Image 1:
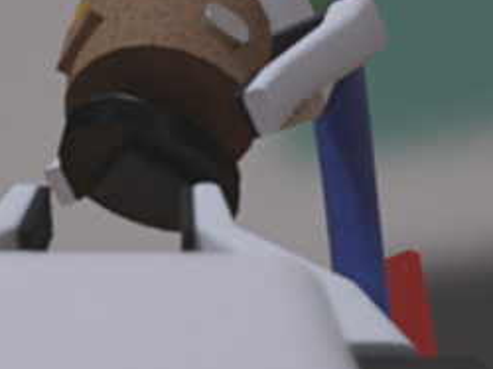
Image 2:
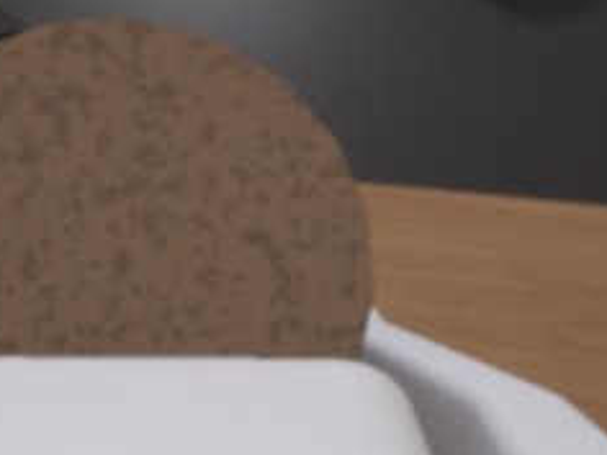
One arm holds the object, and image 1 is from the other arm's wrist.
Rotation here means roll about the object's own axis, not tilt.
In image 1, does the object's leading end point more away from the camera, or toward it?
toward

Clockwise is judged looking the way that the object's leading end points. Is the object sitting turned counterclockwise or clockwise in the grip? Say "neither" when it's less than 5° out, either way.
clockwise

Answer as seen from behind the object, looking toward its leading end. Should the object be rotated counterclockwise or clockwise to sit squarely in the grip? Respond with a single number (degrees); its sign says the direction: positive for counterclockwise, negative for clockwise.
23.3

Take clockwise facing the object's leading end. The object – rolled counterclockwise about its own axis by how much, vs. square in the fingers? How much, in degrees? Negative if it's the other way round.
23.3
